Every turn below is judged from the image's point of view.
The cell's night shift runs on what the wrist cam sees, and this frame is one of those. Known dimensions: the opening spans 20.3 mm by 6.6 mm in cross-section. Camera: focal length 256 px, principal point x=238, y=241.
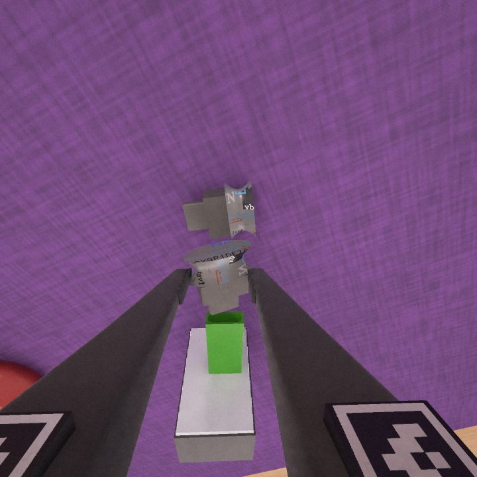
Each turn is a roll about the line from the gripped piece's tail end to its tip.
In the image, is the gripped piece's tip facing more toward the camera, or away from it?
Away
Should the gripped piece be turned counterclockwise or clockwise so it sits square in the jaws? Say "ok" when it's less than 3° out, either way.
Clockwise
